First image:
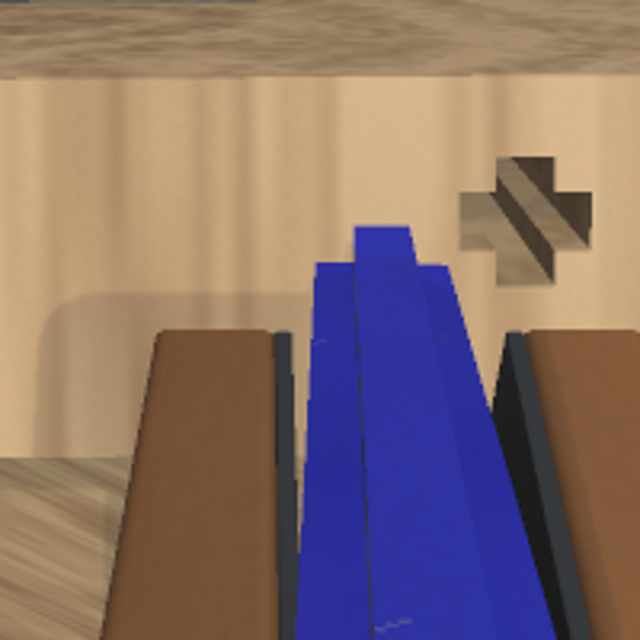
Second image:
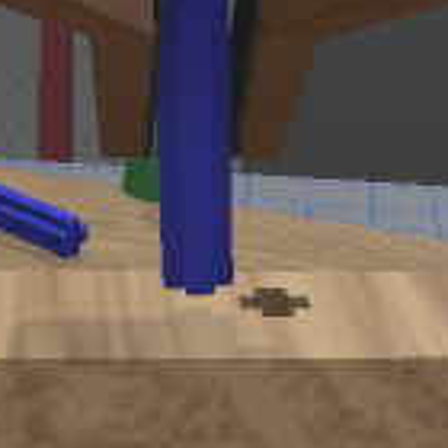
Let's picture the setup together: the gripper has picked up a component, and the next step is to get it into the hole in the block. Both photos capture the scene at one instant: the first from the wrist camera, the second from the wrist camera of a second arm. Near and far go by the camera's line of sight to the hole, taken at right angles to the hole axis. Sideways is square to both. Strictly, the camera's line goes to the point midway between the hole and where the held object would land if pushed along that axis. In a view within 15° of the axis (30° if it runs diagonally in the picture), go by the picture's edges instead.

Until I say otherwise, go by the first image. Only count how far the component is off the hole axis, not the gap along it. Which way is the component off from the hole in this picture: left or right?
left
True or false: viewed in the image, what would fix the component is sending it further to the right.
True
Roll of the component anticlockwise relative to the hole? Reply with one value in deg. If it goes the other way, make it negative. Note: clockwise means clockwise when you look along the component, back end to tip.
0
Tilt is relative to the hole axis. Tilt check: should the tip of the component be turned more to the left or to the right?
left
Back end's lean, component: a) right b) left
b
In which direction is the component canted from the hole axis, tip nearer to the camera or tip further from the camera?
Further
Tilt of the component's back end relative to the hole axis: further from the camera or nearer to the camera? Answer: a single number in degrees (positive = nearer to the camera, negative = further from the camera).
2
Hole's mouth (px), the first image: (525, 221)
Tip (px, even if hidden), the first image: (380, 288)
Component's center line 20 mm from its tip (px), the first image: (395, 418)
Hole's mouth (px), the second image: (274, 302)
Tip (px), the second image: (197, 283)
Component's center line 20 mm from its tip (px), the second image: (193, 145)
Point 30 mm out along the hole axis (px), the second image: (288, 97)
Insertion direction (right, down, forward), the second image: [-0.03, 0.91, 0.42]
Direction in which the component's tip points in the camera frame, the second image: [0.04, 0.91, 0.42]
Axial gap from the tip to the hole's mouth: 4 mm
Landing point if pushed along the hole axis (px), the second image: (196, 312)
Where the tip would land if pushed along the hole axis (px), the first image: (374, 267)
